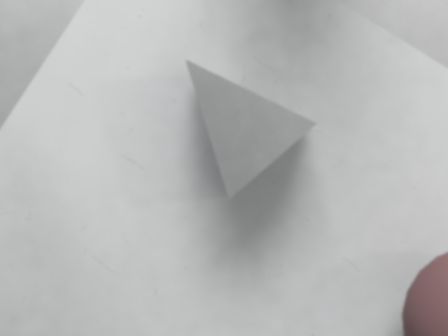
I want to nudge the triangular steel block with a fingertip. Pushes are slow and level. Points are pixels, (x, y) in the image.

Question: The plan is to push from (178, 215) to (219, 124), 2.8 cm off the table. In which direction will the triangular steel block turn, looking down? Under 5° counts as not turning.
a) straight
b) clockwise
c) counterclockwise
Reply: b
